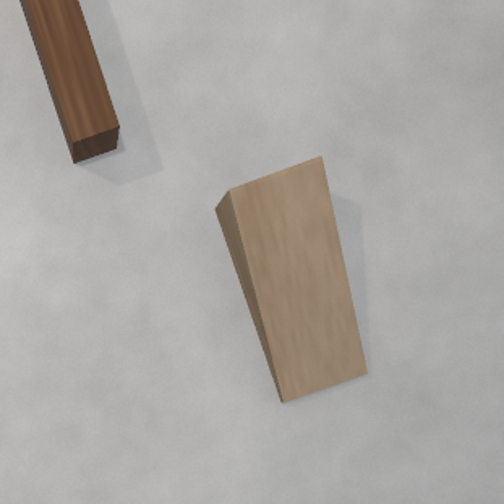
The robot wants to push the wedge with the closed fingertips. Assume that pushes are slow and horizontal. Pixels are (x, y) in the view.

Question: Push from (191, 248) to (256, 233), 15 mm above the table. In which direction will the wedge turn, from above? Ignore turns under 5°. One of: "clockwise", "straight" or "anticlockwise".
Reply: clockwise
